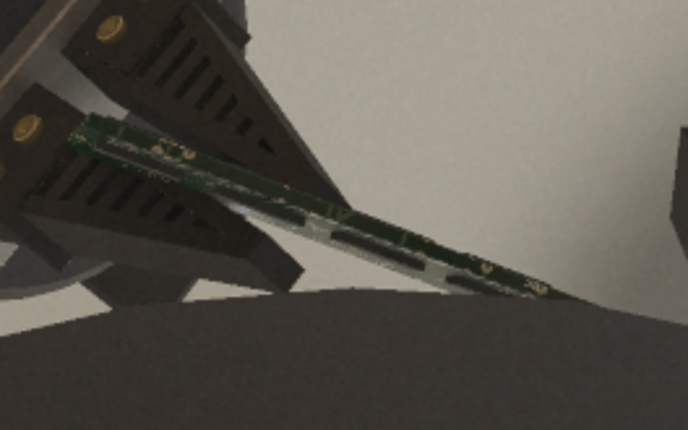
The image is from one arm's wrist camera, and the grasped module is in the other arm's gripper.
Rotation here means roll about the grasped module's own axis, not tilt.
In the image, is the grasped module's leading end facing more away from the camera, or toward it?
Toward
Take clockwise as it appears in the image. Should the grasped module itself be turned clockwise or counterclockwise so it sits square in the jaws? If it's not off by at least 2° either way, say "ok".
Clockwise
